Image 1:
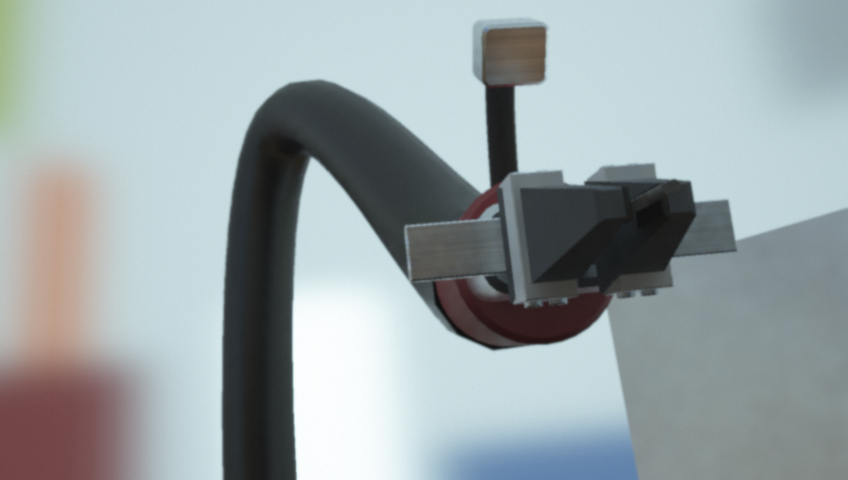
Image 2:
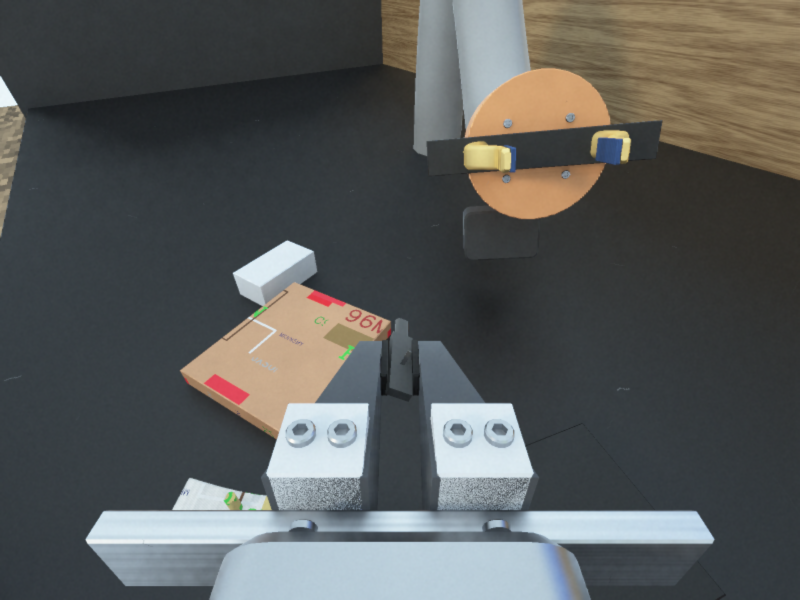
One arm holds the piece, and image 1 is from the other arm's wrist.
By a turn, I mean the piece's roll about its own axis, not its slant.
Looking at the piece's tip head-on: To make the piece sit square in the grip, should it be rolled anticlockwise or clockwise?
Clockwise
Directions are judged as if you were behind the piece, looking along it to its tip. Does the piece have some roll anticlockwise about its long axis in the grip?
No
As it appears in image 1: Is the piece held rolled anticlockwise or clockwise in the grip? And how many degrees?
Anticlockwise, 24 degrees
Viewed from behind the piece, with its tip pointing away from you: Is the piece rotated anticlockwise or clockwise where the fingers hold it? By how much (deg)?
Clockwise, 24 degrees
